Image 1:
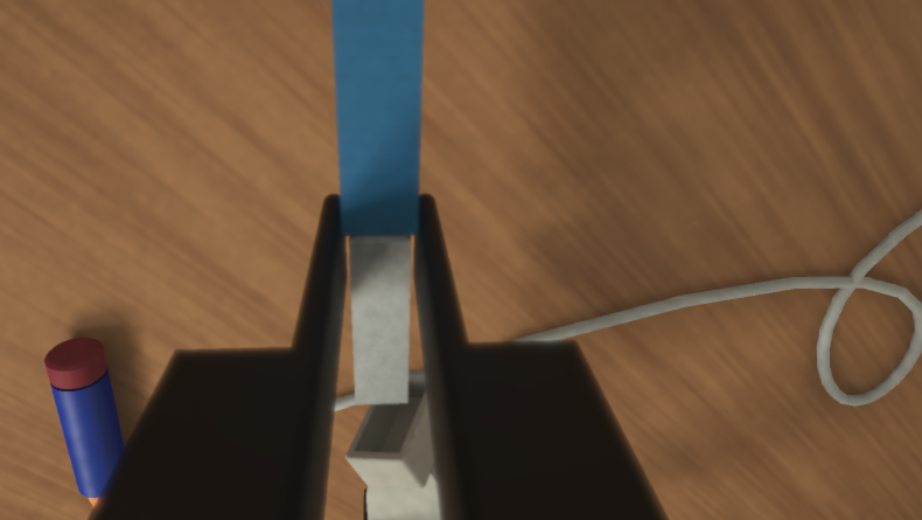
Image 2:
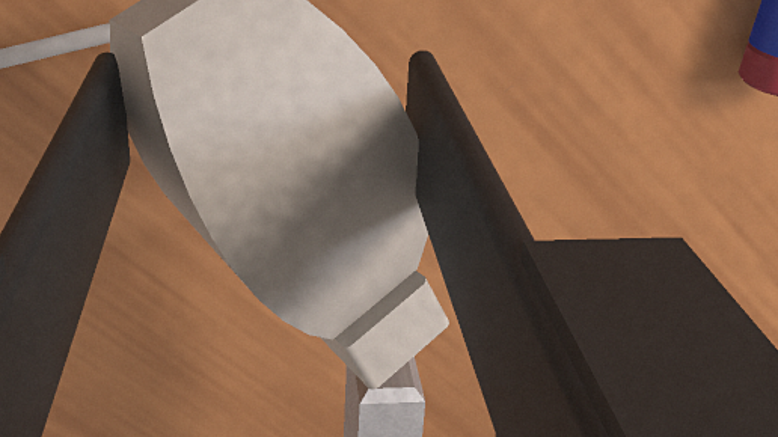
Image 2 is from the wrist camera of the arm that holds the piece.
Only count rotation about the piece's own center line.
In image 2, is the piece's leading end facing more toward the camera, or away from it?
Away
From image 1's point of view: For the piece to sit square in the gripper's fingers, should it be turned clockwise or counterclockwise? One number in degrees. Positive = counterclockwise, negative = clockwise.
26
